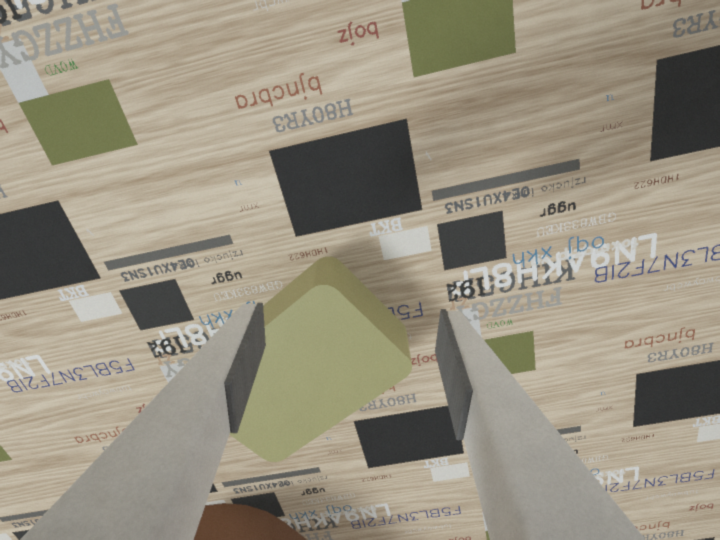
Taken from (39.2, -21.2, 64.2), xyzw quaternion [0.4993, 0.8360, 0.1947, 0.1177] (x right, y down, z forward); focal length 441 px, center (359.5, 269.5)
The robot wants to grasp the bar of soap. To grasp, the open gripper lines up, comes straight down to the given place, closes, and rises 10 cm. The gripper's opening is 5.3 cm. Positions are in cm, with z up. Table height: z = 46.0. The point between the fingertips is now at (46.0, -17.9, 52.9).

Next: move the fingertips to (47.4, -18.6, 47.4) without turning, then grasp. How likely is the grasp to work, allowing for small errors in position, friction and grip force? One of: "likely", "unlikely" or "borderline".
unlikely
